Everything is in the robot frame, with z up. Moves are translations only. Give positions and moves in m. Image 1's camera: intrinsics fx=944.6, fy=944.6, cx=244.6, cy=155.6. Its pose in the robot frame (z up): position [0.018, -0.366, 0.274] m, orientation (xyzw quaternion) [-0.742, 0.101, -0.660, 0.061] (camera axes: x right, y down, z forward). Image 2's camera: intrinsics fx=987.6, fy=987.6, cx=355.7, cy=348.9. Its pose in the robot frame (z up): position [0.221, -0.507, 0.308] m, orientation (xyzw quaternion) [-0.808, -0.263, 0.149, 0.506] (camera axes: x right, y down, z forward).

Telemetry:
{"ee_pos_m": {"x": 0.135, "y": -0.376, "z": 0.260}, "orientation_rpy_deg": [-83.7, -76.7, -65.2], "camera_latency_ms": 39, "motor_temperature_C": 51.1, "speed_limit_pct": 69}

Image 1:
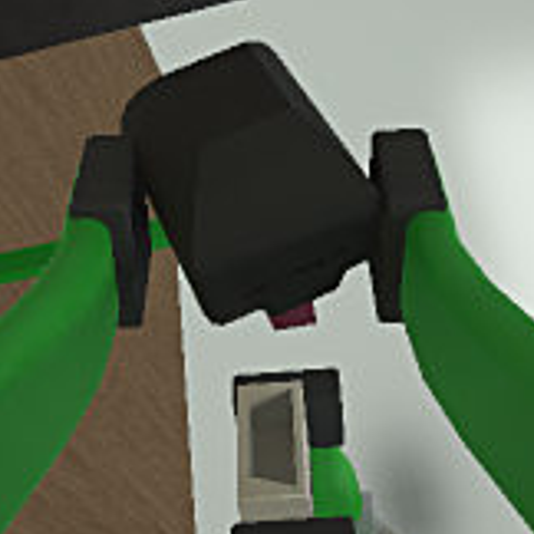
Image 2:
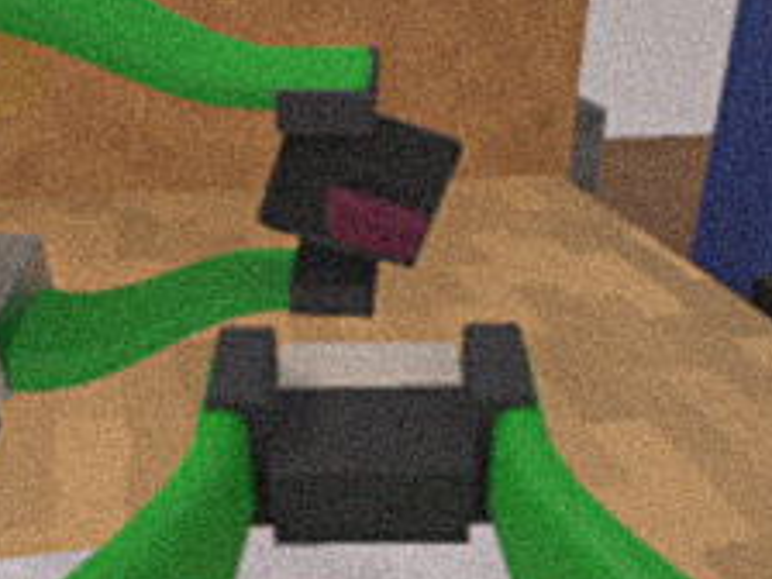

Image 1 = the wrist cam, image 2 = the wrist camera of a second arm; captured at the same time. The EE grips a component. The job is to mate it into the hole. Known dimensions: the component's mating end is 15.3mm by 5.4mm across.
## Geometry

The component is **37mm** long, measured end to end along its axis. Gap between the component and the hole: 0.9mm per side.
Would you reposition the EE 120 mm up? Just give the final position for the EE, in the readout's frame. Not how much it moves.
{"x": 0.135, "y": -0.376, "z": 0.380}
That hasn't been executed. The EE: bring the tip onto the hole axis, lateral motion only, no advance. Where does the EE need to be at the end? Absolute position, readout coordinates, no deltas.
{"x": 0.134, "y": -0.376, "z": 0.256}
